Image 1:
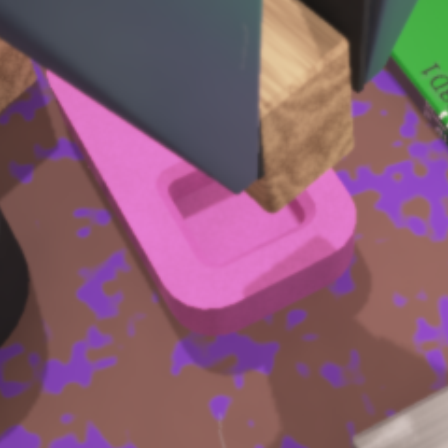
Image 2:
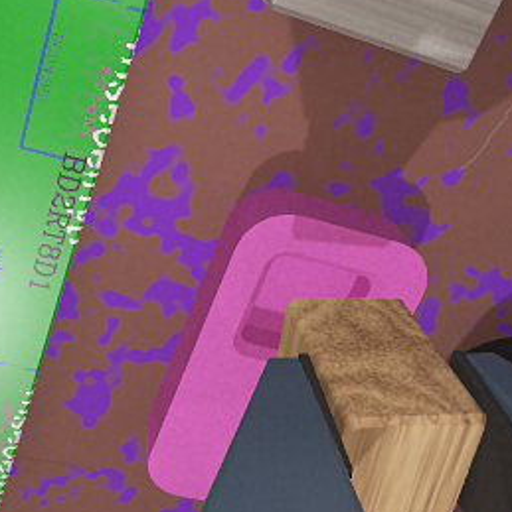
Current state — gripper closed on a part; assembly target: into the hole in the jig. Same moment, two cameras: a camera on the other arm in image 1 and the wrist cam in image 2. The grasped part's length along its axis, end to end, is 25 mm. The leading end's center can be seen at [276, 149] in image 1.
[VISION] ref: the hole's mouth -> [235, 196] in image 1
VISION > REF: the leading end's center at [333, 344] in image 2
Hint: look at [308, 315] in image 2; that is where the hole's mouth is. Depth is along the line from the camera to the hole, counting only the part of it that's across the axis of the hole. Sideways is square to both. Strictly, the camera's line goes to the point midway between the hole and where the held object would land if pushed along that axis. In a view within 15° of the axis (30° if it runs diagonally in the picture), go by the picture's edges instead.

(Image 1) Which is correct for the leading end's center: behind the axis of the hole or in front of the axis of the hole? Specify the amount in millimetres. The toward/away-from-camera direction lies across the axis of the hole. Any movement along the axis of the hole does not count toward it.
5 mm in front
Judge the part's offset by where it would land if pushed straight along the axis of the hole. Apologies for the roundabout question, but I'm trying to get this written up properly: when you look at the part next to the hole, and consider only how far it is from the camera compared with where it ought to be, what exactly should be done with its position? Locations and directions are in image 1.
Move it farther from the camera
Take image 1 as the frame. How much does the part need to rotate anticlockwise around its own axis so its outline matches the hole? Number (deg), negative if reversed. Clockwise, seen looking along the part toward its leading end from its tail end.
-13.0
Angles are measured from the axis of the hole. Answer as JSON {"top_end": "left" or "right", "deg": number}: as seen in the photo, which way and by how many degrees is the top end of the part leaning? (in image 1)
{"top_end": "left", "deg": 4.1}
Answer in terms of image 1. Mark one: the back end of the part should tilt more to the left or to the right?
right
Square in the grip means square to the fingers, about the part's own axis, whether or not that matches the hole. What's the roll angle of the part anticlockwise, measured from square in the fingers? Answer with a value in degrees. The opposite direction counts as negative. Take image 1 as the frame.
-3.9
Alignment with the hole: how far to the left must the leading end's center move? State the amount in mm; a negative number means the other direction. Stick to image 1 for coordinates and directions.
7
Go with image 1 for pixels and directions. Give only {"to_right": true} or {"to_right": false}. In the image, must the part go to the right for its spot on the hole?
{"to_right": false}
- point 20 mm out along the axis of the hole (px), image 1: [226, 126]
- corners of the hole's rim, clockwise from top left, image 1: [161, 179], [257, 134], [310, 214], [211, 262]
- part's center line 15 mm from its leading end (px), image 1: [266, 88]
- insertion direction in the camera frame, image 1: [0.03, 0.43, 0.90]
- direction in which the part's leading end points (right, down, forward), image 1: [0.10, 0.40, 0.91]
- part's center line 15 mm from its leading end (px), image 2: [372, 417]
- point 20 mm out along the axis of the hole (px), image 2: [339, 390]
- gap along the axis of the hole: 21 mm
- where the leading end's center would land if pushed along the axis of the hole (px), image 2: [301, 272]
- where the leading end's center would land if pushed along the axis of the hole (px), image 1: [280, 219]
